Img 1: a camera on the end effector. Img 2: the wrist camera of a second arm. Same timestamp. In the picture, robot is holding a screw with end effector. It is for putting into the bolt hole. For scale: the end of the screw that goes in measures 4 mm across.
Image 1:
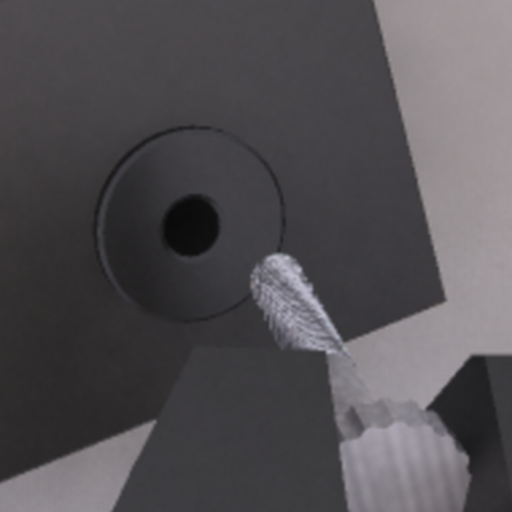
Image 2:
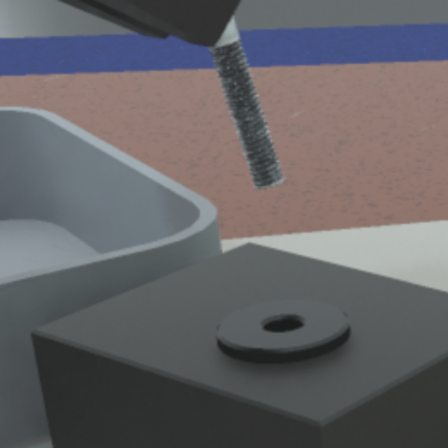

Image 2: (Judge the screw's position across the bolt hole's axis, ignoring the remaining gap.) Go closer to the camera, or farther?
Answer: Farther.
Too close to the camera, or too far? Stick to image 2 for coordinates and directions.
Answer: Too close.
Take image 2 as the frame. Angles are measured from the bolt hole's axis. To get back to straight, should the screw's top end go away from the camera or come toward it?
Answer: Toward
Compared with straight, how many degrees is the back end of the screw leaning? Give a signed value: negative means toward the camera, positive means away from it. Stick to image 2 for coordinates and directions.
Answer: +3°
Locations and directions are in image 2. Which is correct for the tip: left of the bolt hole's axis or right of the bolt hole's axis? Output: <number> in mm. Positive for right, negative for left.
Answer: 0.3
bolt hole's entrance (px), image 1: (193,228)
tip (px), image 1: (275,277)
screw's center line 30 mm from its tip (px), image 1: (378,475)
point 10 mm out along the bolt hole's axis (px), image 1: (228,252)
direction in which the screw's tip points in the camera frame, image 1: [-0.07, -0.50, 0.86]
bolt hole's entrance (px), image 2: (282,323)
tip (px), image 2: (269,183)
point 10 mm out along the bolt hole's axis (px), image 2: (274,249)
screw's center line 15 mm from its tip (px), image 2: (230,63)
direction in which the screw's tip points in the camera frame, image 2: [0.22, 0.87, 0.43]
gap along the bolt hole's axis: 18.8 mm
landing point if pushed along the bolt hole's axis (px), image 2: (285,325)
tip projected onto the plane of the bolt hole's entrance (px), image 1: (203,229)
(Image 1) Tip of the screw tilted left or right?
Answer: Right
